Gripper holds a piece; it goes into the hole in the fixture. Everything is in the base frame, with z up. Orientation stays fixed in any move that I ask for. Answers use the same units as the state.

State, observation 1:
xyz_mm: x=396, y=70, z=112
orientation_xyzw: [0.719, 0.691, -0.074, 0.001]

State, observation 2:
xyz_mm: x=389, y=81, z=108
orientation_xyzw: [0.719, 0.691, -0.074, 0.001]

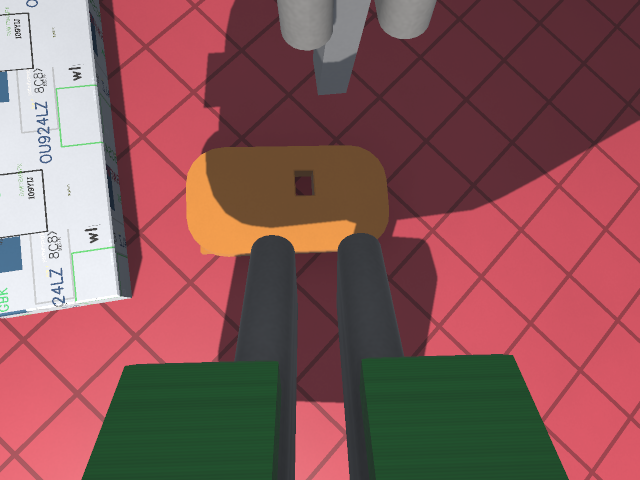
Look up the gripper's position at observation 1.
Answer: x=396, y=70, z=112
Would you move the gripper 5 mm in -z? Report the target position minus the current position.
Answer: x=0, y=0, z=-5
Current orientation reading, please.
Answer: [0.719, 0.691, -0.074, 0.001]
